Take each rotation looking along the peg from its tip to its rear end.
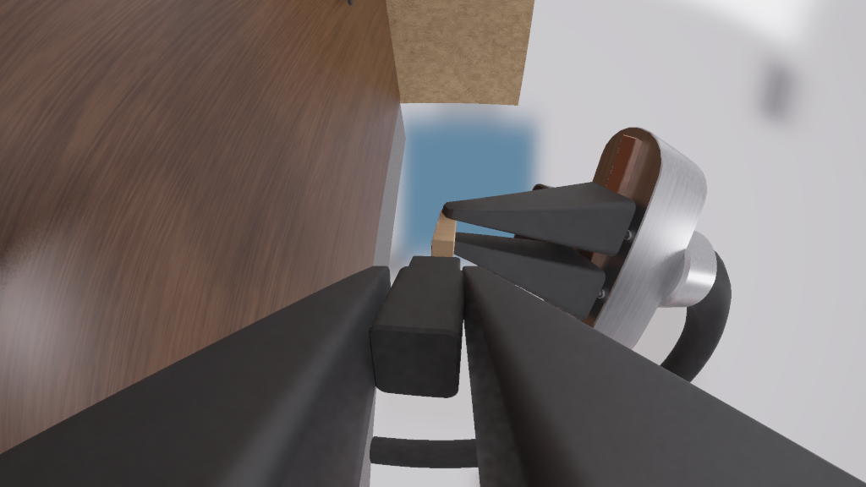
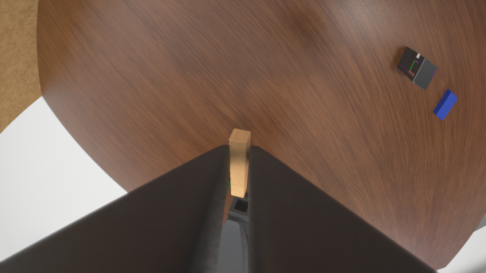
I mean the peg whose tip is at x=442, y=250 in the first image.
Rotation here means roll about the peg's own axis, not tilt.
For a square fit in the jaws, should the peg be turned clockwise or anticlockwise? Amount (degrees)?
clockwise, 13°
